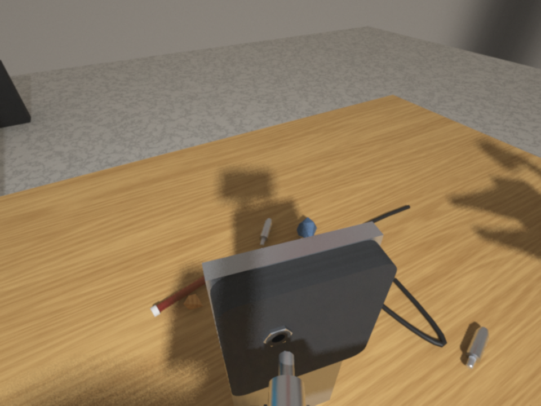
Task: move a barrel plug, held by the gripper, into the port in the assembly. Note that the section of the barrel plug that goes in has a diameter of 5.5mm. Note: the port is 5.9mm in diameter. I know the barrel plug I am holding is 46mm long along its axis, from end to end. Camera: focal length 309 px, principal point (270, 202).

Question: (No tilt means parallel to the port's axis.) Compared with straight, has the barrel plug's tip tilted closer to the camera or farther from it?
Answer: Farther from the camera.

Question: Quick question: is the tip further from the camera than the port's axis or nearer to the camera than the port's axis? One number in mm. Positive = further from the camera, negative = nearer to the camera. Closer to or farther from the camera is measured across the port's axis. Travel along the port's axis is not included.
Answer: -11.0

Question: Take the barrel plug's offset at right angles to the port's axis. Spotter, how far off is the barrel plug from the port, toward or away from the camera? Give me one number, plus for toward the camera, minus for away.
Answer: +11.0 mm

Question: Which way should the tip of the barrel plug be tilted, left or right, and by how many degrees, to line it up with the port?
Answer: Left, 18 degrees

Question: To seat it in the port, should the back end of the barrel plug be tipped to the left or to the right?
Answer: right

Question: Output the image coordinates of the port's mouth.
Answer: (278, 338)

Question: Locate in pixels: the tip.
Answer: (286, 354)

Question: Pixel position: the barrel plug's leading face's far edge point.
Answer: (286, 357)

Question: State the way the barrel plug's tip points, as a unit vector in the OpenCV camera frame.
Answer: [0.03, -0.51, 0.86]

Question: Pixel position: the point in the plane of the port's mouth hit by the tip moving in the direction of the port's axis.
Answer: (276, 325)
